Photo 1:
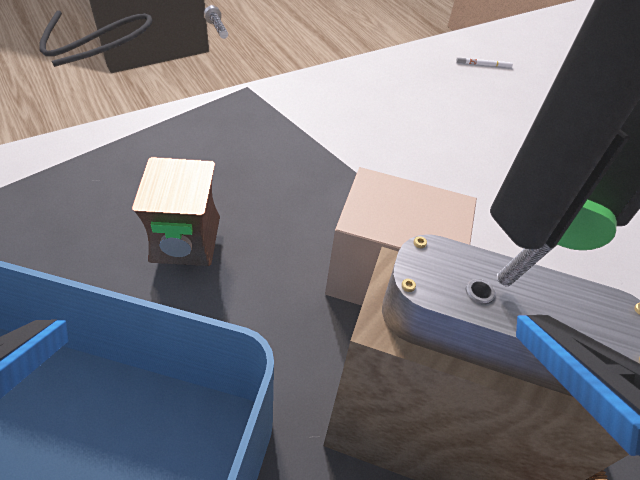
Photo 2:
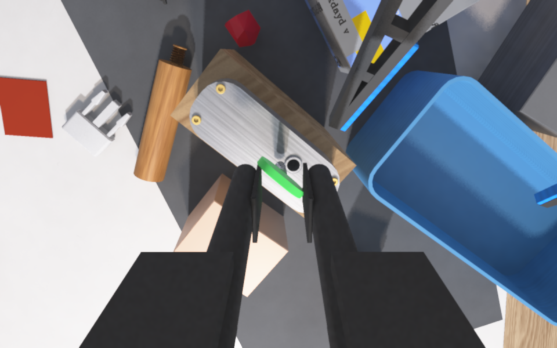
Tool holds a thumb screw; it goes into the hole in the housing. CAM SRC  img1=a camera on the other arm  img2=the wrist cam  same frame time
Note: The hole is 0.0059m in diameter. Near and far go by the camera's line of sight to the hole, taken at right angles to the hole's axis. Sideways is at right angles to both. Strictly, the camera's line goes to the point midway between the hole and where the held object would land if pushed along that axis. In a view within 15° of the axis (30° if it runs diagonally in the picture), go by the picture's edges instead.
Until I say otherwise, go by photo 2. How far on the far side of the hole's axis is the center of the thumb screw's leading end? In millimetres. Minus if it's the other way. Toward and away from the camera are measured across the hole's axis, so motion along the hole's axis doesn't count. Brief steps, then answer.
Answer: Photo 2: tip at (280, 166), hole at (293, 165)
Photo 1: tip at (504, 279), hole at (481, 289)
Let g be the gap along the axis, d the offset away from photo 2's camera, and s the offset to the right in photo 2
s ≈ -5.9 mm
In photo 2 it looks -1.2 mm out along the axis: 0.31 g + 0.95 d + 0.05 s = -1.2
In photo 1 it looks 5.8 mm out along the axis: 0.65 g + 0.27 d - 0.71 s = 5.8
Solving: g = 3.3 mm, d = -2.0 mm
Answer: -2.0

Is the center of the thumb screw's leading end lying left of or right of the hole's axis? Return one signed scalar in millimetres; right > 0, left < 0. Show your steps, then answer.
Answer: Tip at (280, 166), hole at (293, 165)
Gap along the axis ≈ 3.3 mm
Pushed straight in, it lands at (279, 164)
Its miss has a component of 13.0 px left
Scale that way ≈ 2.19 px/mm
Offset = 13.0 / 2.19 = 5.9 mm
Answer: -5.9

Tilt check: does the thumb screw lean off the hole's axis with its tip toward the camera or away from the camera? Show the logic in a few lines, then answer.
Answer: If it were straight, the thumb screw would be seen about 18° from end-on
It's seen about 8° from end-on
Its tail end leans 18 - 8 = 10° toward the camera, so its tip points away from the camera
Answer: away

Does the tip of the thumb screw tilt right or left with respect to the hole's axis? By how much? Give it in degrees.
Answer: 0°
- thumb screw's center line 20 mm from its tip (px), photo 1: (543, 243)
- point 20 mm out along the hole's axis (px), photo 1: (506, 246)
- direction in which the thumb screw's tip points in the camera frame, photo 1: [-0.19, 0.51, 0.84]
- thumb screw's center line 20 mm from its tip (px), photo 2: (280, 173)
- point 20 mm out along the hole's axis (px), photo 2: (297, 180)
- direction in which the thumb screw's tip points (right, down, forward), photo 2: [-0.02, -0.16, 0.99]
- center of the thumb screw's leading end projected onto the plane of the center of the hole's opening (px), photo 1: (500, 285)

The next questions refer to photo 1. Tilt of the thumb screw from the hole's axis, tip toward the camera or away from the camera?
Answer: away

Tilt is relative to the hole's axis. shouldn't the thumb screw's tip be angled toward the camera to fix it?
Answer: yes

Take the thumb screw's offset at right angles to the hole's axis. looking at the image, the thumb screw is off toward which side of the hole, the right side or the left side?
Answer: the right side

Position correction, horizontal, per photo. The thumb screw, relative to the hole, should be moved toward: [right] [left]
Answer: Left
